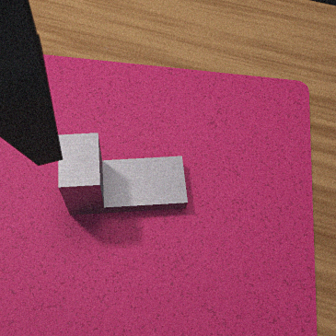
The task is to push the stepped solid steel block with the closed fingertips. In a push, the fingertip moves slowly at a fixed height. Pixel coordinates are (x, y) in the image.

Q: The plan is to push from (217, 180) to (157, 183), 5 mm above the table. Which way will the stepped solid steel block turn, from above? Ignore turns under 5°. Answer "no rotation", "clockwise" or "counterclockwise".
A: no rotation
